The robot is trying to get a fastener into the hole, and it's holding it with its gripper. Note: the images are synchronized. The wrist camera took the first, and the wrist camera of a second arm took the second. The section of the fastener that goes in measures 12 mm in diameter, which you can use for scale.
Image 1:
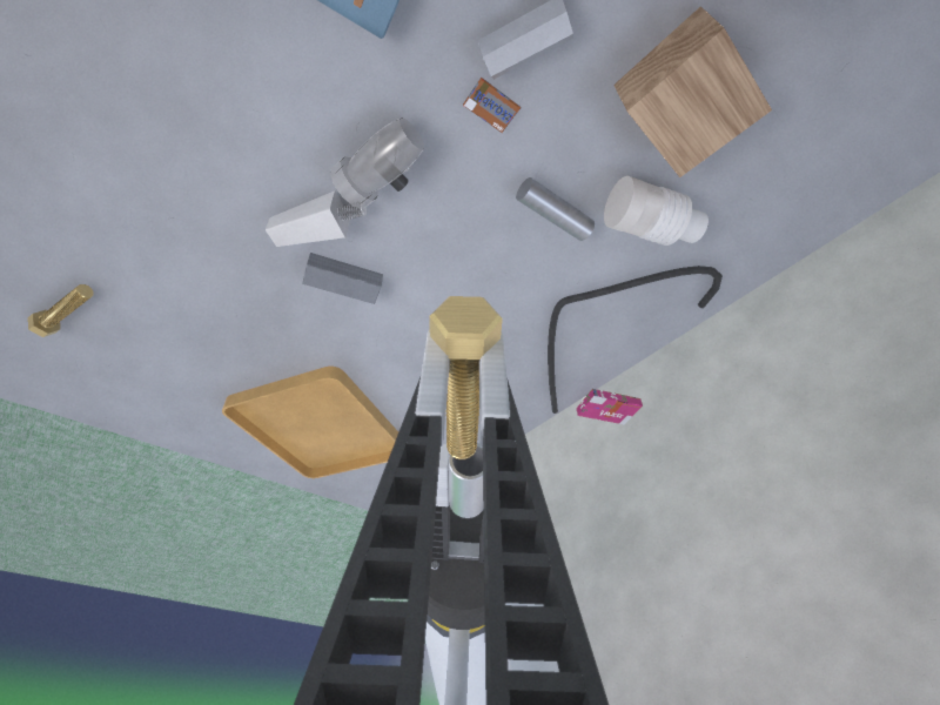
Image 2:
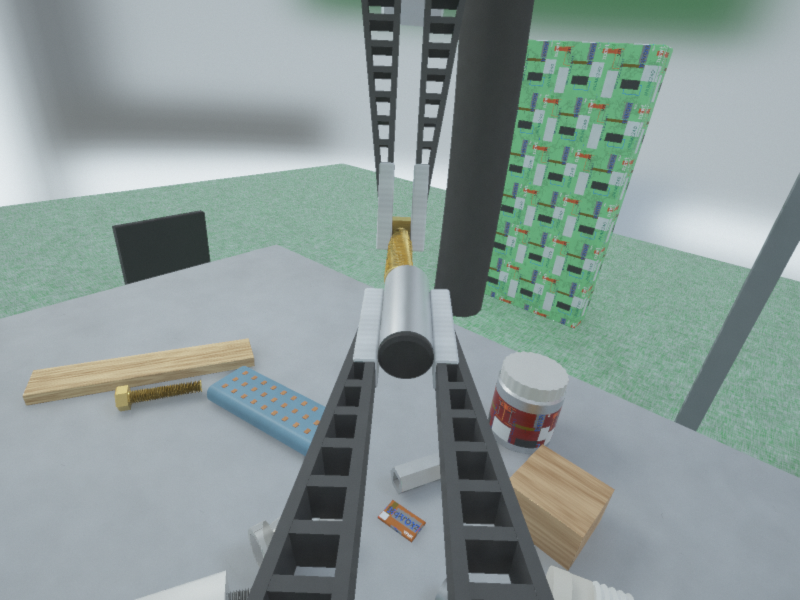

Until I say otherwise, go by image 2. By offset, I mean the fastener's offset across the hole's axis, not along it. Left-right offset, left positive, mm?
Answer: 3 mm
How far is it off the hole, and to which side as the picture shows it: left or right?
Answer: 3 mm to the left
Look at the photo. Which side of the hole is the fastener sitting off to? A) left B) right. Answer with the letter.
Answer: A
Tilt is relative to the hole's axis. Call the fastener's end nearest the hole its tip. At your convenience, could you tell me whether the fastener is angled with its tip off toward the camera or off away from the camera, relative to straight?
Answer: Toward
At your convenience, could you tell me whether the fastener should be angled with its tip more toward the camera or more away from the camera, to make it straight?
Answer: Away
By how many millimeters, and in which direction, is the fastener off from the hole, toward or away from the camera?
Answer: 2 mm away from the camera
